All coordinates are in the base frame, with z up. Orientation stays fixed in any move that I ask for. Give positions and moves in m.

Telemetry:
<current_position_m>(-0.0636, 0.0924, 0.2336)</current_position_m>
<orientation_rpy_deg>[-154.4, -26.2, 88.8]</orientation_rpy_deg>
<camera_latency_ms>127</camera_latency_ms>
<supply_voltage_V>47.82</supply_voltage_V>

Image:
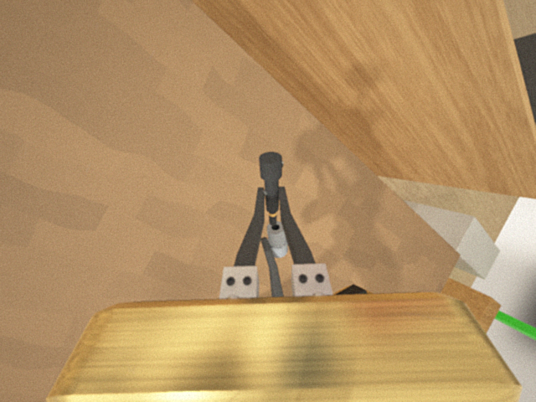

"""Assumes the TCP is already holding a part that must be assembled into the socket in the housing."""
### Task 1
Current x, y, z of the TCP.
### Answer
(-0.0636, 0.0924, 0.2336)
